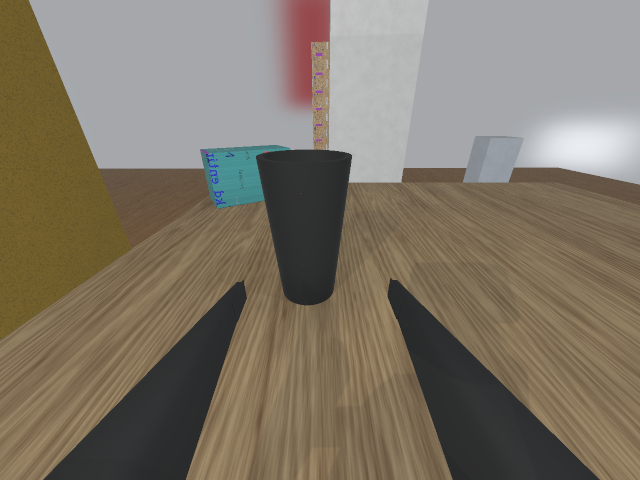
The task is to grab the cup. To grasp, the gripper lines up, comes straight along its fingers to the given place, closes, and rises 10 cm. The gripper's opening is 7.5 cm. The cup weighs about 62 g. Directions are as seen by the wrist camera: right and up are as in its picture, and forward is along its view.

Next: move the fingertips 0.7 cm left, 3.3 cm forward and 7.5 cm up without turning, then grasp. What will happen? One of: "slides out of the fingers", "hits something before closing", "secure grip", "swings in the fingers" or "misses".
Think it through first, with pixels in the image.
Open fingertips: (249, 165) and (363, 165)
Their height above the table: 10.7 cm
Way in: clear.
The fingers overlap it by 2.5 cm from their tips.
Width at the pads: 6.0 cm
Once gripped, the pads press on it about 20° from head-on.
Weight: about 62 g
Center of mass: (306, 231)
The pads can hold that.
Answer: secure grip

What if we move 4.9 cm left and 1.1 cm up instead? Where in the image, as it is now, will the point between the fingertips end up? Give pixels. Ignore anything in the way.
(224, 266)

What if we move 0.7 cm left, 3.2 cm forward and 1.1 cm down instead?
(306, 295)

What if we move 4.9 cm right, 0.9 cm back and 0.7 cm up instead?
(418, 277)

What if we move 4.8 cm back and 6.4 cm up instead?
(315, 120)
